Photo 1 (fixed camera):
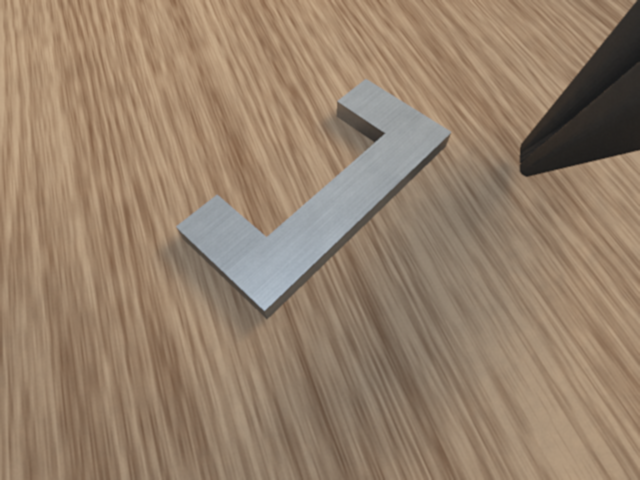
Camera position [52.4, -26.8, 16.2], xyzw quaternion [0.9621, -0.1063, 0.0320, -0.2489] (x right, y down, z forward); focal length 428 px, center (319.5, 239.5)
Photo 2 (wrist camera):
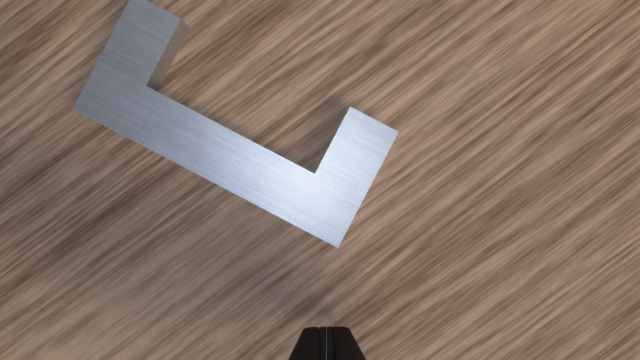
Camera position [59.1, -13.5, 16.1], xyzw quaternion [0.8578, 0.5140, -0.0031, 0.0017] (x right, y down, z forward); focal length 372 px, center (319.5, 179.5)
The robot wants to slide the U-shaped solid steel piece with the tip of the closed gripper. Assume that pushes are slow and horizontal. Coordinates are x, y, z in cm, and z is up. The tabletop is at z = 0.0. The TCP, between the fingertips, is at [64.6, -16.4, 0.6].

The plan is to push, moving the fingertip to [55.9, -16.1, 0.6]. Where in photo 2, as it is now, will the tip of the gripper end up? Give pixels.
[231, 141]

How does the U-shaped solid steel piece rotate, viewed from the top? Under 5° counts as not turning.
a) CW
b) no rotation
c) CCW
c

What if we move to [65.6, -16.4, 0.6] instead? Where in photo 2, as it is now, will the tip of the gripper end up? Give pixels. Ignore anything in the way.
[336, 350]
